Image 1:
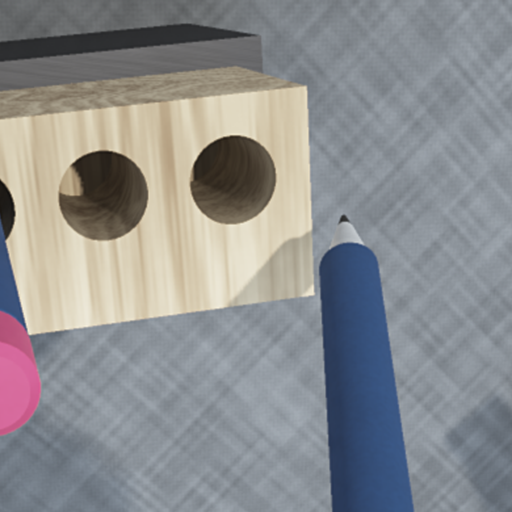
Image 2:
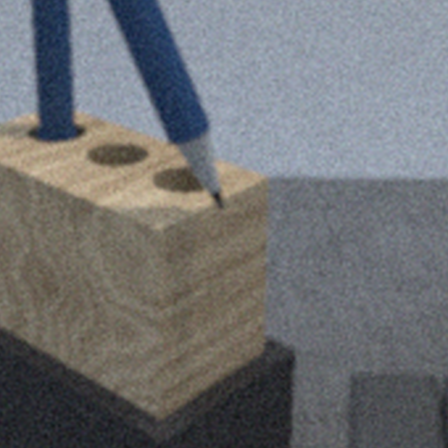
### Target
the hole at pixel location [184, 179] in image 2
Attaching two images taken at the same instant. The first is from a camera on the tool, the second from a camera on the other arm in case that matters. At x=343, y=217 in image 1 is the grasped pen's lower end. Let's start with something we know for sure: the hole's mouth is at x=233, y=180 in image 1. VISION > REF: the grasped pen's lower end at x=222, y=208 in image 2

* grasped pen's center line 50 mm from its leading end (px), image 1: x=360, y=387
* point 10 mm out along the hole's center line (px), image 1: x=249, y=191
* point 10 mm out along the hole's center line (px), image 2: x=183, y=138
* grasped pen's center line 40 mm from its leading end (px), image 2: x=147, y=34
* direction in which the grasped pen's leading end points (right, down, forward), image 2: [0.36, 0.88, 0.32]
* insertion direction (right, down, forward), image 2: [-0.01, 0.94, 0.35]
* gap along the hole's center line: 2 mm
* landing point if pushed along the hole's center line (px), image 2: x=222, y=215
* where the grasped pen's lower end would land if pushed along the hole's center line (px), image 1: x=340, y=215
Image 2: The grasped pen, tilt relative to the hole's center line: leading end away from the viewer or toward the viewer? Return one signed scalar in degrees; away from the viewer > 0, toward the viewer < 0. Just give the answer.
-1
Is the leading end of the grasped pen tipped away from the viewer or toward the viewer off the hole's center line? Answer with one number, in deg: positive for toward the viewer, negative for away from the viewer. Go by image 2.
1
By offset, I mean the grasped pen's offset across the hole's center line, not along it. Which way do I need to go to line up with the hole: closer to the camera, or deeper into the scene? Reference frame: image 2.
Deeper into the scene.
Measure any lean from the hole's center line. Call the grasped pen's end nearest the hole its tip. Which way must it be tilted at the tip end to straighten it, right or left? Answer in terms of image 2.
left
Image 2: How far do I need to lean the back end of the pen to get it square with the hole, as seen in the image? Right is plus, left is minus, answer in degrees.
22°
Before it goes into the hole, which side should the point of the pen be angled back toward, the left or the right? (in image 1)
It should be angled back toward the left.
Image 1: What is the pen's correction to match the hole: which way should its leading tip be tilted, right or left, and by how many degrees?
Left, 16 degrees
